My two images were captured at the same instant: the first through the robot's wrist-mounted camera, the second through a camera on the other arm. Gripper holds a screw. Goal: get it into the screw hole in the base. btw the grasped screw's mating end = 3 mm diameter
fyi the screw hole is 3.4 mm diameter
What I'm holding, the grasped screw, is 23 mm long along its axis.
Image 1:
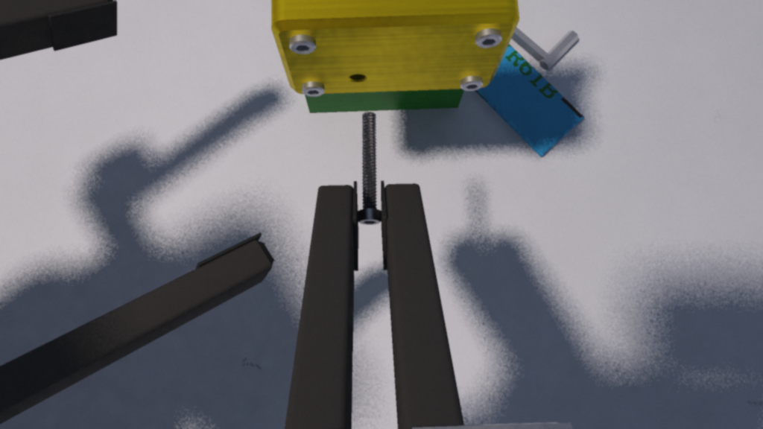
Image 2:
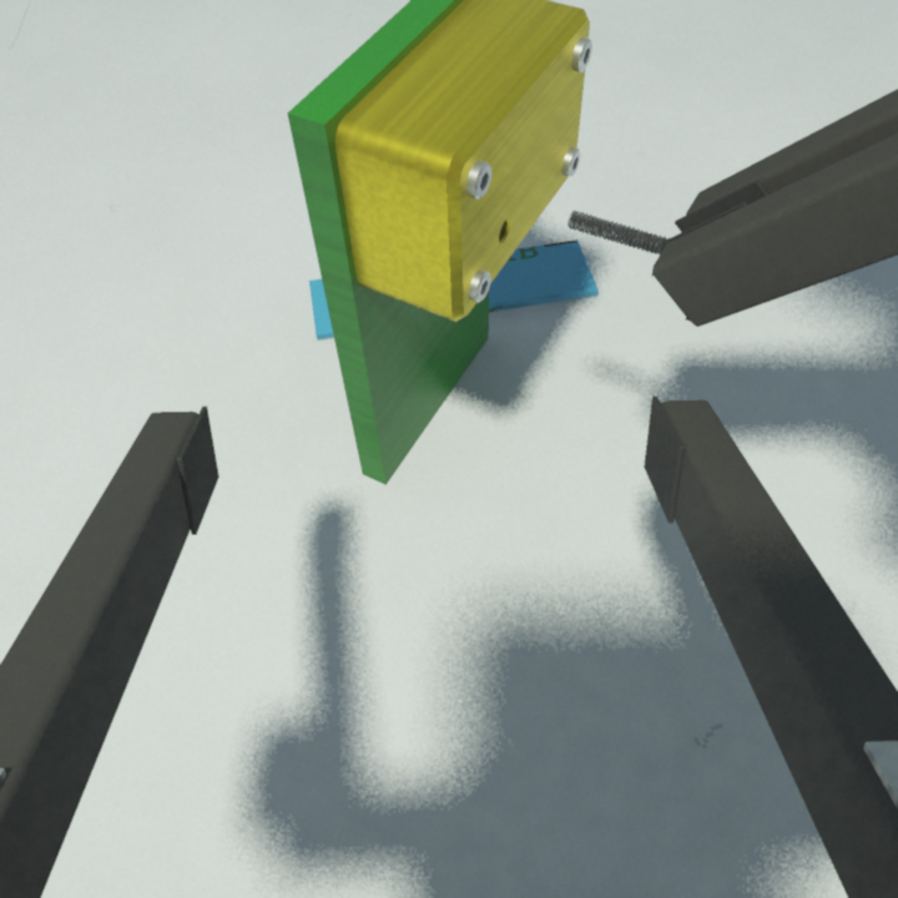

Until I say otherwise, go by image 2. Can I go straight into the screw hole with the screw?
Not yet. Tilt the screw's tail end 3° away from the camera, pivoting on its leading end. Shift the screw 4.9 mm down in the image and 1.5 mm away from the camera. Then slide it straight in.
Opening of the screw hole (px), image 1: (357, 78)
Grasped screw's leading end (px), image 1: (369, 114)
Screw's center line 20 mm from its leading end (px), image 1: (369, 208)
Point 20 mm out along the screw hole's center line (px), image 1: (361, 166)
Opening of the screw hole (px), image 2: (504, 231)
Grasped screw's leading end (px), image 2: (571, 219)
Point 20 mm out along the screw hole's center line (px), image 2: (621, 270)
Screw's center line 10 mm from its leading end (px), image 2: (632, 237)
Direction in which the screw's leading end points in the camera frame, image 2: [-0.86, -0.37, 0.36]
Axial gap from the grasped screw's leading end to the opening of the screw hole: 10.3 mm
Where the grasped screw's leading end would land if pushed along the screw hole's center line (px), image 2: (511, 199)
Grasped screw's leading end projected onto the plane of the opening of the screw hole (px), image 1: (367, 68)
